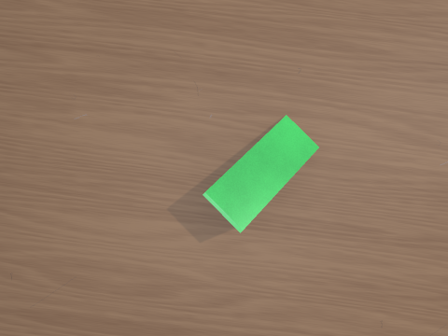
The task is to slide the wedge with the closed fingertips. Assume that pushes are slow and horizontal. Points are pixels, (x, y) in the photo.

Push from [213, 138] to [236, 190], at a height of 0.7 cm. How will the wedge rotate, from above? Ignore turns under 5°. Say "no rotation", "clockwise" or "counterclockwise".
counterclockwise
